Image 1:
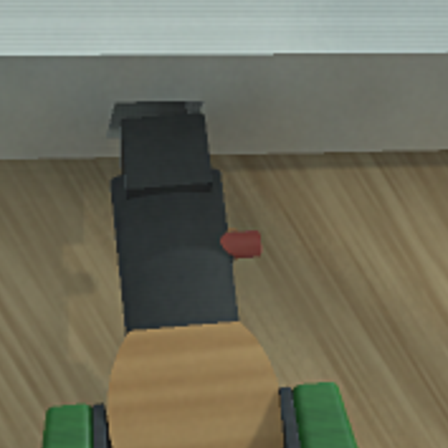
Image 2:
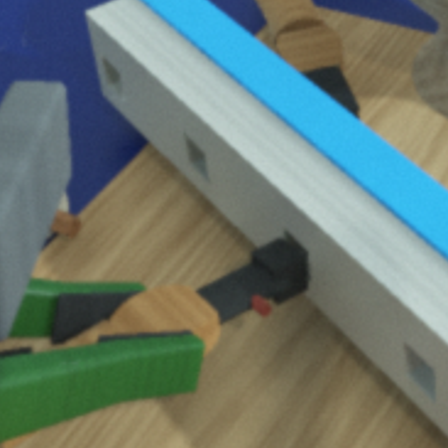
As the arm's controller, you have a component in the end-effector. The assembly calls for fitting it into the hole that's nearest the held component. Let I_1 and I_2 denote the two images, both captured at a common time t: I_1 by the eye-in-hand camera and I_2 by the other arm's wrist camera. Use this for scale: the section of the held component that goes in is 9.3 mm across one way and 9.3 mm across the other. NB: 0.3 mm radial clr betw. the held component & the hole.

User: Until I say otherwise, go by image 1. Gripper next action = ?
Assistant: Swing the component's tail end 2.4° to the far side, pivoting on its leading end. Twist it 5.8° clockwise, as seen from its tail end. Shift the component 0.6 mm left and 1.2 mm to the near side. Then slide it straight in.

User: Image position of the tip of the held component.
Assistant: (160, 132)

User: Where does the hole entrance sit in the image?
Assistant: (153, 119)

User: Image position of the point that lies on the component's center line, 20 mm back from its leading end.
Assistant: (179, 302)

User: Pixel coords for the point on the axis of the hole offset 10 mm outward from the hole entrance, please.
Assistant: (161, 205)

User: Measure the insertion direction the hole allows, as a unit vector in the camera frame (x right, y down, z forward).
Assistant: [-0.09, -0.98, 0.16]

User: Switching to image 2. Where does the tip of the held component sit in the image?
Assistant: (295, 262)

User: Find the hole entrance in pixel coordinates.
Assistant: (296, 254)

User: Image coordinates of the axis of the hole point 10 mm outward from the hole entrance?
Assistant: (259, 274)

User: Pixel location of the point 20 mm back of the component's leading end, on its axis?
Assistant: (218, 301)

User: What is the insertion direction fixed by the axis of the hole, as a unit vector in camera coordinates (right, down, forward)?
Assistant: [0.82, -0.40, 0.42]

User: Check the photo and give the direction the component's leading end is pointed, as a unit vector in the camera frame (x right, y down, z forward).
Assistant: [0.81, -0.37, 0.46]

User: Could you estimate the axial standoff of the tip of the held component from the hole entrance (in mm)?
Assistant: 1.1

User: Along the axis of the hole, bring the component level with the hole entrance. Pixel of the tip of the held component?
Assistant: (299, 260)

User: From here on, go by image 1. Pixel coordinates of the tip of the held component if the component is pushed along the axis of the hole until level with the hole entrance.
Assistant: (159, 123)

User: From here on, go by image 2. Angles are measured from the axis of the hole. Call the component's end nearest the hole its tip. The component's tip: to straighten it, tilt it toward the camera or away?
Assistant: Toward, by 2.5°.

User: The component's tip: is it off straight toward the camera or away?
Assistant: Away, by 2.5°.
